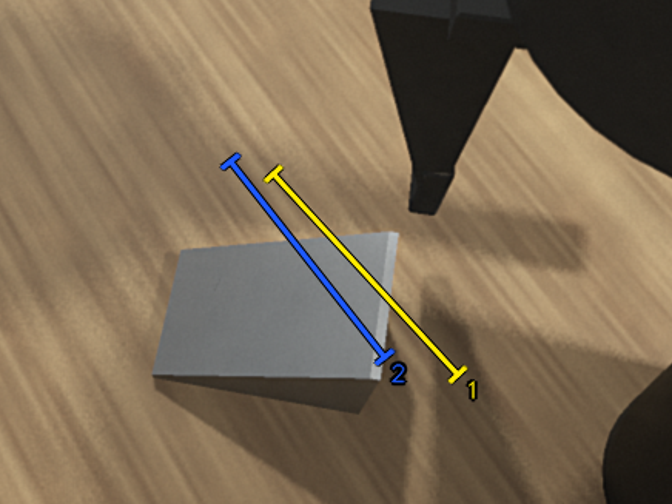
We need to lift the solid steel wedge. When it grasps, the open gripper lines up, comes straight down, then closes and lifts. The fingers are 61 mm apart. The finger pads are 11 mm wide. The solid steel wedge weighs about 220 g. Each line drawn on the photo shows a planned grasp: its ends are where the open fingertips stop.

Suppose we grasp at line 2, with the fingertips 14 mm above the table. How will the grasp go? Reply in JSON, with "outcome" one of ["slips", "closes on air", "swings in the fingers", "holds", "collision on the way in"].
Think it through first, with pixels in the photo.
Open fingertips: (230, 161) and (384, 357)
Way in: a finger hits the solid steel wedge at (377, 350).
Answer: {"outcome": "collision on the way in"}
